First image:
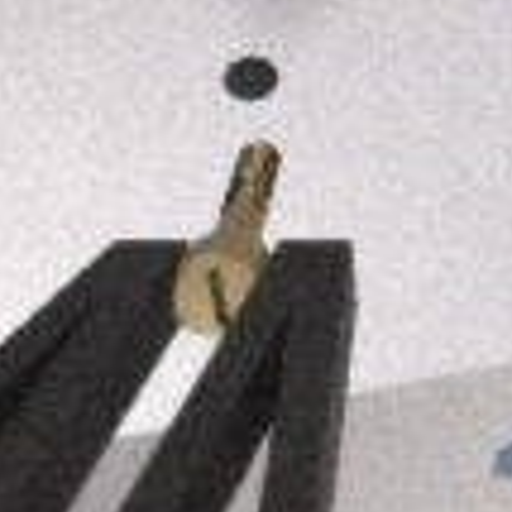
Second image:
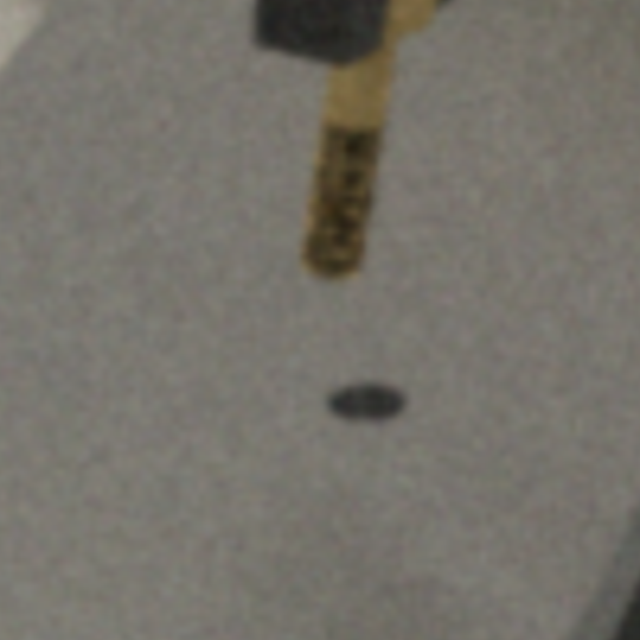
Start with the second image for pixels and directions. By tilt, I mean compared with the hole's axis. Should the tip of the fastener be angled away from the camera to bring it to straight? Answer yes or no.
no

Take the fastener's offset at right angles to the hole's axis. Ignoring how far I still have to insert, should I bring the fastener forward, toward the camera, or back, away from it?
I should bring it back.

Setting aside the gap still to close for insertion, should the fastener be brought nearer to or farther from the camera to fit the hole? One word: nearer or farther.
farther

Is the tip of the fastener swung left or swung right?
It's swung left.

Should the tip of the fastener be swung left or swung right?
It should be swung right.

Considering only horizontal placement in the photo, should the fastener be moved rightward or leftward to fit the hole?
It should be moved rightward.

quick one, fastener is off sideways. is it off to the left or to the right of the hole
to the left
